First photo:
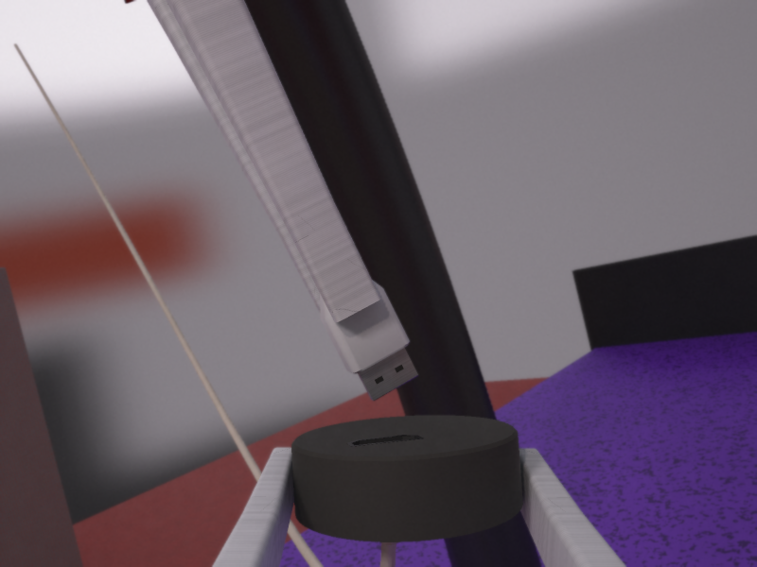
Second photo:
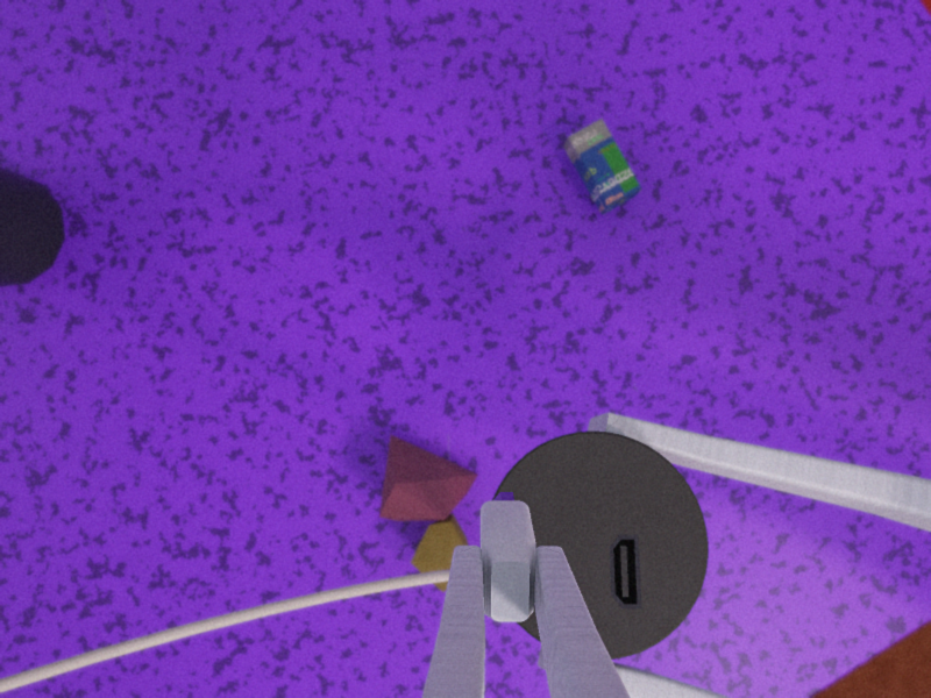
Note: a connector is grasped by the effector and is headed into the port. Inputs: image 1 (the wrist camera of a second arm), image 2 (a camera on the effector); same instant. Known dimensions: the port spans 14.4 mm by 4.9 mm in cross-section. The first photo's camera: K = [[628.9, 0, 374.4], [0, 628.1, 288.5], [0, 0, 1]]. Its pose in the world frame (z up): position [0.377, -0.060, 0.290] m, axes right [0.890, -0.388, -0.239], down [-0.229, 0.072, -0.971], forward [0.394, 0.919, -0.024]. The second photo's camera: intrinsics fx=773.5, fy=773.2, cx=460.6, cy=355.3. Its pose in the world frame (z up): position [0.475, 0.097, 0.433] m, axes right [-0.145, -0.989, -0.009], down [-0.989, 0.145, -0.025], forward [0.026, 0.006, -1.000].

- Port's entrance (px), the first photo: [383, 440]
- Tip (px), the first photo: [394, 387]
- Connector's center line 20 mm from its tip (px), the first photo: [360, 321]
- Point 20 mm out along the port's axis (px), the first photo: [378, 348]
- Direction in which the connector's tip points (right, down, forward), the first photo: [0.45, 0.89, 0.09]
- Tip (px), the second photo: [502, 521]
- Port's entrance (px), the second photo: [625, 571]
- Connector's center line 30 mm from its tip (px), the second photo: [509, 588]
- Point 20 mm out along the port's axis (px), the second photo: [641, 576]
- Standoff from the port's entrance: 8 mm
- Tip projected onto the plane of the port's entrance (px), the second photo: [501, 521]
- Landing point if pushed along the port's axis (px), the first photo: [396, 418]

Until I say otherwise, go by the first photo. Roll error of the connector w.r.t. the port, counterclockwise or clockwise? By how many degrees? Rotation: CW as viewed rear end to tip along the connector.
Clockwise, 1°

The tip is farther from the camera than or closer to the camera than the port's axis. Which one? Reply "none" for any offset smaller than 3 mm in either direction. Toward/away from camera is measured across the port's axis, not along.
Farther

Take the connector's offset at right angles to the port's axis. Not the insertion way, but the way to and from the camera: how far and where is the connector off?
30 mm too far from the camera

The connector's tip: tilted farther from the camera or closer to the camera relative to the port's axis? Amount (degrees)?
Farther, 9°

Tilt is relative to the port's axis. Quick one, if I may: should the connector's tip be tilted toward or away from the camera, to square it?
Toward

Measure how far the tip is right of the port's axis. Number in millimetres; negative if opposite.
3

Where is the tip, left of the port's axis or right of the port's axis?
Right

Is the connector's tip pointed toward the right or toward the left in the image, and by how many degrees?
Toward the right, 23°

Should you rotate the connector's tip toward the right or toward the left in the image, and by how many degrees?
Toward the left, 23°

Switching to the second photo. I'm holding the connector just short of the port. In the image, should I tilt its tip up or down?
Down

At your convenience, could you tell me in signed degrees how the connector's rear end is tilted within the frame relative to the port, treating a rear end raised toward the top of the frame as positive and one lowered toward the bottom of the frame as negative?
-24°
